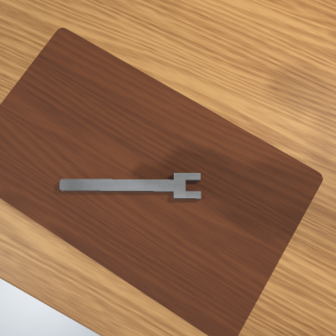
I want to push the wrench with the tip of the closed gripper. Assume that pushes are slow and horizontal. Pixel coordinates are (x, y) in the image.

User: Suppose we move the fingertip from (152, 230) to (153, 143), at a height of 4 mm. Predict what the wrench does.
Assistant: It slides, and turns counterclockwise by about 40° (seen from above).
